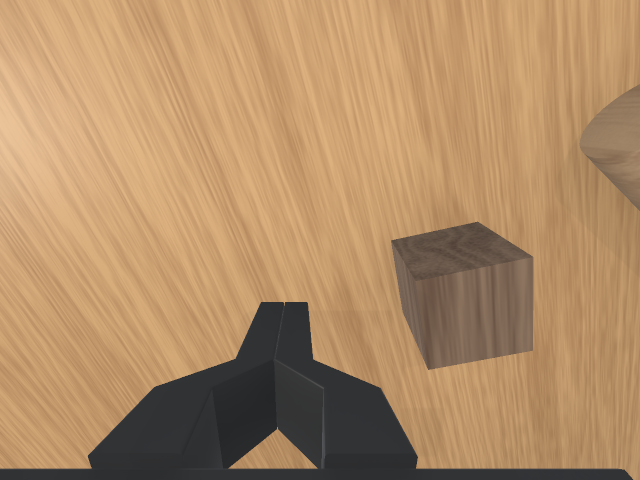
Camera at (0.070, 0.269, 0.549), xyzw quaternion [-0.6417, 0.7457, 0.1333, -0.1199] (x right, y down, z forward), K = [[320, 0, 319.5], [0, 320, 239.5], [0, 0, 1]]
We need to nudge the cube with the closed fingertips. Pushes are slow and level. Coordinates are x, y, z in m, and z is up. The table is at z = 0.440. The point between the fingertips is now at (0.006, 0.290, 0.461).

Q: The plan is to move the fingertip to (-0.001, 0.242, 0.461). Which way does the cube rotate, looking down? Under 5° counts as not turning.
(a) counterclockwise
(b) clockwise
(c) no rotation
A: a
